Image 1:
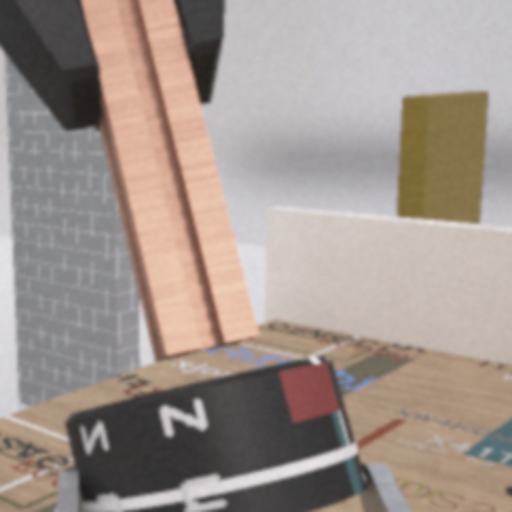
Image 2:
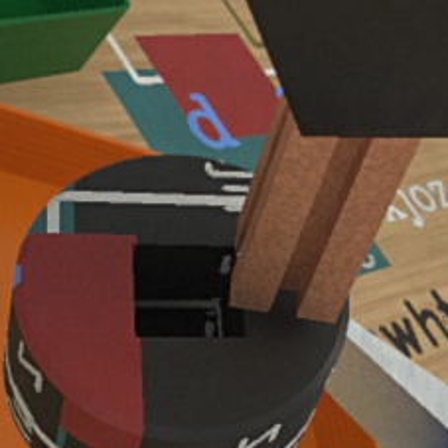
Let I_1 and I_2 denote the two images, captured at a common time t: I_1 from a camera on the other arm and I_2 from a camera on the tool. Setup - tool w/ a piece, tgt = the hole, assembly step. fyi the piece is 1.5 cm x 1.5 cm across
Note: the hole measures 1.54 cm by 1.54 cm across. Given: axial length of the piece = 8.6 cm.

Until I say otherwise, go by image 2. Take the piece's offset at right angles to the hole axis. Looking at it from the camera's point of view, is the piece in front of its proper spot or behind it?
behind
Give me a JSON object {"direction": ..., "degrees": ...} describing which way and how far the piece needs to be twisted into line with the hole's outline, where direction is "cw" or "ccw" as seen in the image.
{"direction": "ccw", "degrees": 10}
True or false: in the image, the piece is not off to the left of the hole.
True
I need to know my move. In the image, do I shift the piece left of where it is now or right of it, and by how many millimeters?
Left of it, 12.2 mm
